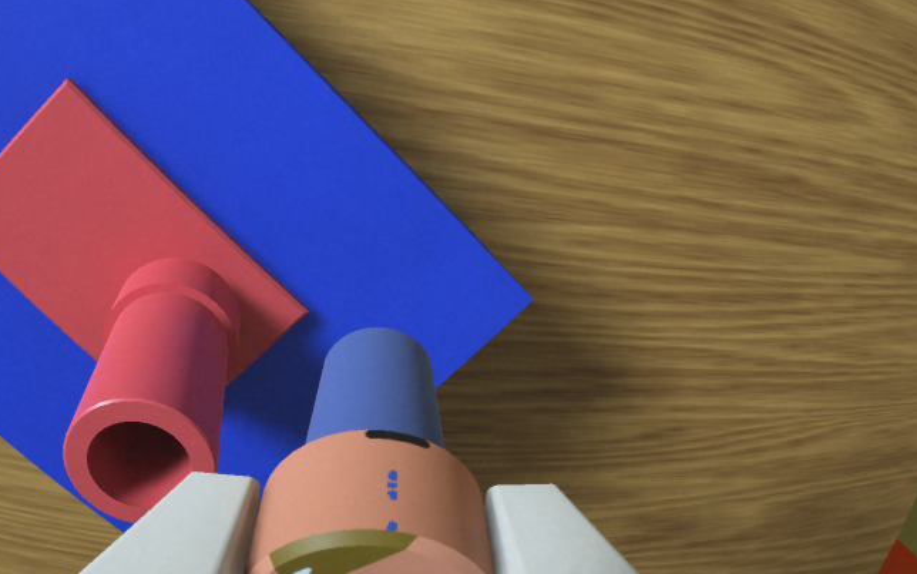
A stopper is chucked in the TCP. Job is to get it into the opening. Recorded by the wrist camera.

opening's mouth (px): [138, 466]
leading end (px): [377, 375]
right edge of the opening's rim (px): [191, 469]
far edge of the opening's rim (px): [141, 507]
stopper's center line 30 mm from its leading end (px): [372, 518]
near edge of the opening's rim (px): [136, 421]
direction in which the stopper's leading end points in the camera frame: [0.05, -0.24, 0.97]
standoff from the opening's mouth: 8.2 mm
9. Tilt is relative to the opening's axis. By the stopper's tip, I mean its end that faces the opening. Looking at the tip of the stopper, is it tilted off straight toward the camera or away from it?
Toward
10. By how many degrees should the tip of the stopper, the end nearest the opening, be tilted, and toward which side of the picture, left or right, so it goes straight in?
8.7° to the left
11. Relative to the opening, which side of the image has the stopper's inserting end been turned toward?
Right
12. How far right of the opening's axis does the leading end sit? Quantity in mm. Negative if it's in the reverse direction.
35.2
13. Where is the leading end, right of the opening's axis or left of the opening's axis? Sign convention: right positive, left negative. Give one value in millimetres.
35.2
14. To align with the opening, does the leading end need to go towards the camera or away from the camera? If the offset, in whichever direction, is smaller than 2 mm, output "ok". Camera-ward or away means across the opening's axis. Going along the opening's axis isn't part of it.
away
